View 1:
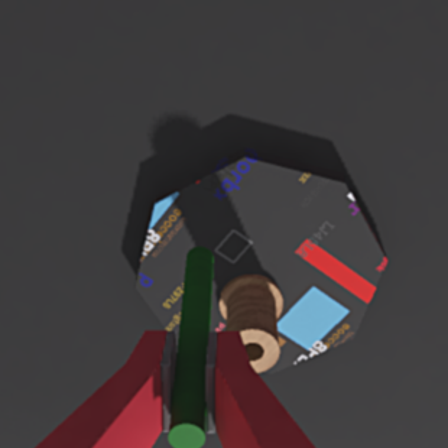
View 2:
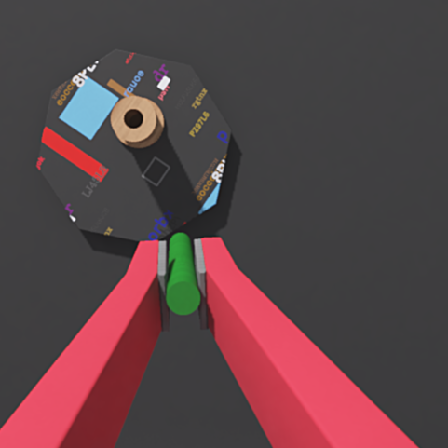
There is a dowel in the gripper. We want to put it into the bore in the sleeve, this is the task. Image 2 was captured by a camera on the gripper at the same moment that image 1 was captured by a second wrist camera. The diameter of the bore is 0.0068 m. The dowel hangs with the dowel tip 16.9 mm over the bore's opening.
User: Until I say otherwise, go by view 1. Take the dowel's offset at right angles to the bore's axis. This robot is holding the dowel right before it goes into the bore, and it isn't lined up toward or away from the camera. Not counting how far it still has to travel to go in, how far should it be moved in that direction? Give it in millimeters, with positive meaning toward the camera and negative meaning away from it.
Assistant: -40.6 mm
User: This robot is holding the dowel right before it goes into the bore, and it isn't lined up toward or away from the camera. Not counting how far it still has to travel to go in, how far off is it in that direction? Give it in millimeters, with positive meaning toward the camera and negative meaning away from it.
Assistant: +40.6 mm
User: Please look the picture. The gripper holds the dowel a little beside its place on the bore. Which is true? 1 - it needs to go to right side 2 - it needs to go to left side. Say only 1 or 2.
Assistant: 1
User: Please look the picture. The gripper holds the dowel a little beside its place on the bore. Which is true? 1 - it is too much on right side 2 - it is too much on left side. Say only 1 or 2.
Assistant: 2
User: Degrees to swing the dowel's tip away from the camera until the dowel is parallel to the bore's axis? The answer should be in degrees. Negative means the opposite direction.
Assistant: 0
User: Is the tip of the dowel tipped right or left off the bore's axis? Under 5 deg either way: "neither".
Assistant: neither
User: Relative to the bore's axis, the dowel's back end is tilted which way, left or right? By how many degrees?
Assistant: 0 deg
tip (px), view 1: (200, 258)
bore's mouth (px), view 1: (252, 351)
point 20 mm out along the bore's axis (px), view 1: (253, 396)
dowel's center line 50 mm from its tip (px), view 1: (190, 391)
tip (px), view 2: (180, 243)
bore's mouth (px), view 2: (133, 118)
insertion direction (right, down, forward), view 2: [0.00, -0.04, 1.00]
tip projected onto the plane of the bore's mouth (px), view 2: (179, 234)
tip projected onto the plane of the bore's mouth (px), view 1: (202, 225)
